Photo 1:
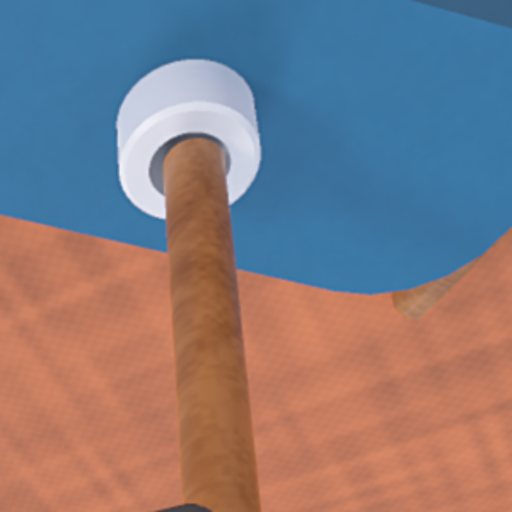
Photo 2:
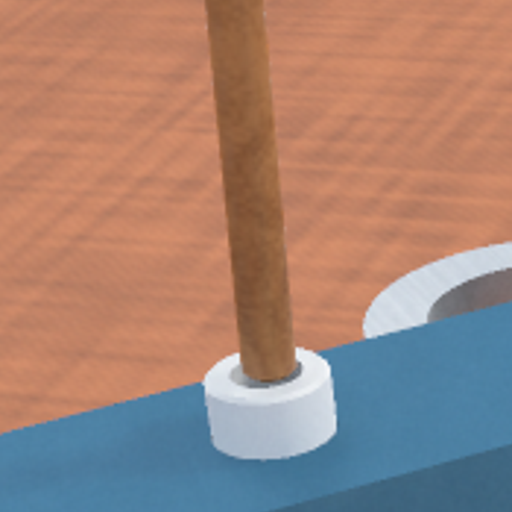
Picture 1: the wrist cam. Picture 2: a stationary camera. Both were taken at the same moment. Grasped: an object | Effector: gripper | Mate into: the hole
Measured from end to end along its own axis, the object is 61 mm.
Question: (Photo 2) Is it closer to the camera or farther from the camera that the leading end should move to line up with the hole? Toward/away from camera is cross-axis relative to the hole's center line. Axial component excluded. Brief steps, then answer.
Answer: Photo 2: leading end at (269, 372), hole at (266, 371)
Photo 1: leading end at (193, 161), hole at (189, 167)
Let g be the gap along the axis, d the offset away from photo 2's camera, and s the offset to the right in photo 2
s ≈ 0.2 mm
In photo 2 it looks -0.1 mm out along the axis: 0.91 g + 0.42 d = -0.1
In photo 1 it looks 0.3 mm across the axis (right is positive): -0.71 d - 0.71 s = 0.3
Solving: g = 0.2 mm, d = -0.6 mm
Answer: farther

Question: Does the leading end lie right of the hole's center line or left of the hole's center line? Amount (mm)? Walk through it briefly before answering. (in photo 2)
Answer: Leading end at (269, 372), hole at (266, 371)
Gap along the axis ≈ 0.2 mm
Pushed straight in, it lands at (269, 375)
Its miss has a component of 2.9 px right
Scale that way ≈ 12.42 px/mm
Offset = 2.9 / 12.42 = 0.2 mm
Answer: right, 0.2 mm

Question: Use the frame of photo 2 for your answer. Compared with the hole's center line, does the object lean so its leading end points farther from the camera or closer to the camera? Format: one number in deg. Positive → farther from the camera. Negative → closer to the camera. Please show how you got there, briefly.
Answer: If it were straight, the object would be seen about 65° from end-on
It's seen about 64° from end-on
Its rear end leans 65 - 64 = 1° closer to the camera, so its leading end points farther from the camera
Answer: 1

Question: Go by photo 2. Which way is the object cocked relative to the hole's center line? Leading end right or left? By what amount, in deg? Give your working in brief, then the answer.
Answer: Leading end at (269, 372)
30 mm back along its center line: (235, 11)
If it were straight, that would be at (221, 10)
The difference has a component of 14.2 px right
At about 13.38 px/mm, that's 14.2 / 13.38 = 1.1 mm
Its rear end leans asin(1.1 / 30) = 2° that way, so its leading end points left
Answer: left, 2°
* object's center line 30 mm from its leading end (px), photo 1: (218, 469)
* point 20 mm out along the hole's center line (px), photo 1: (208, 365)
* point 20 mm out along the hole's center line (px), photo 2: (234, 136)
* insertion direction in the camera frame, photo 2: [0.06, 0.85, 0.52]
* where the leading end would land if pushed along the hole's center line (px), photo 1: (193, 159)

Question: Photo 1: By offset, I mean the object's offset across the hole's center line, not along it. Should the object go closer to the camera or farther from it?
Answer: Farther
